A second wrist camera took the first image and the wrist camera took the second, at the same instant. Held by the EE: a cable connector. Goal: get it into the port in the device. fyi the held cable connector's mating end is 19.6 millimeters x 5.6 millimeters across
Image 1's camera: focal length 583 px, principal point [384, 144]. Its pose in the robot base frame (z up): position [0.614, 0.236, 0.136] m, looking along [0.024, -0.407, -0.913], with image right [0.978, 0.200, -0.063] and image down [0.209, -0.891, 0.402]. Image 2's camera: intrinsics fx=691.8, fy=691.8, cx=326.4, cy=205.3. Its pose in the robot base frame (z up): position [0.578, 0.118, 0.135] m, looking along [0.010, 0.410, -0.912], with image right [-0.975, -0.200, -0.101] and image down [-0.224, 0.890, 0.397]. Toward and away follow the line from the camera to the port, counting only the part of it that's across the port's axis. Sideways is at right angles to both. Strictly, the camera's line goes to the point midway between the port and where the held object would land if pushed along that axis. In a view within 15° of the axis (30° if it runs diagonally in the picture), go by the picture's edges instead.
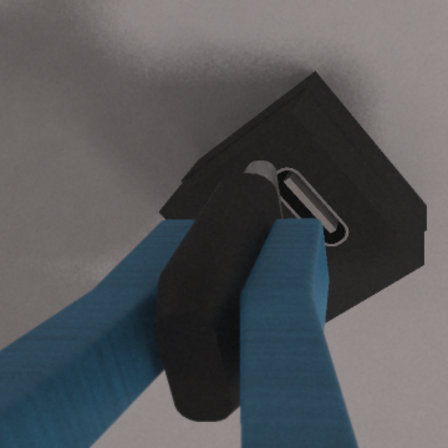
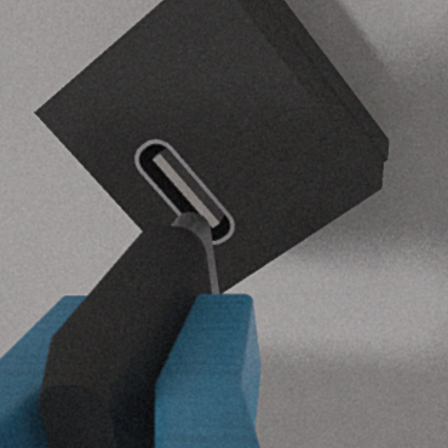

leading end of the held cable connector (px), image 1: [267, 206]
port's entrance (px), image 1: [309, 208]
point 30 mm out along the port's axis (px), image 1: [277, 297]
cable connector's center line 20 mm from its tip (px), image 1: [239, 269]
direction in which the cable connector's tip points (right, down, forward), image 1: [0.04, -0.41, 0.91]
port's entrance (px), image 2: [185, 193]
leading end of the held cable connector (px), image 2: [199, 268]
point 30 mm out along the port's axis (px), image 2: [120, 279]
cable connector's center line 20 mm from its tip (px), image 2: [155, 340]
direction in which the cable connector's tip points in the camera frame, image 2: [0.12, -0.39, 0.91]
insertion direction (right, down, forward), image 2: [0.10, -0.40, 0.91]
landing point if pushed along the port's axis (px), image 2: [218, 233]
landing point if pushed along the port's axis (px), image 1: [282, 176]
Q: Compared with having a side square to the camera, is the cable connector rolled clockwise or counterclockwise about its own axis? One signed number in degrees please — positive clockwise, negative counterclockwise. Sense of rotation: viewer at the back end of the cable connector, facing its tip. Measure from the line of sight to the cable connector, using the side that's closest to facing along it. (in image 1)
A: -29
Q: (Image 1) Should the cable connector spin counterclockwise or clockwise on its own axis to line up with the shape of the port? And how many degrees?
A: 34° counterclockwise
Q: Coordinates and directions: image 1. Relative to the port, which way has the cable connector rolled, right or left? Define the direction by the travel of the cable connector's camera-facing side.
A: right
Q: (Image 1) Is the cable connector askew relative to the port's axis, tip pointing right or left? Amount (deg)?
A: 1° left
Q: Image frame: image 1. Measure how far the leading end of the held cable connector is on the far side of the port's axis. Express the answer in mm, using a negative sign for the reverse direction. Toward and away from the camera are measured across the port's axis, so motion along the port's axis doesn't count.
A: -4.7
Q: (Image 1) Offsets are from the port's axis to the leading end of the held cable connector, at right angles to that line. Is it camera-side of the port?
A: Yes.
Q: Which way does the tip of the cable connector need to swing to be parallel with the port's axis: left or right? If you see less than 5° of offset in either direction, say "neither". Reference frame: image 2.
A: neither
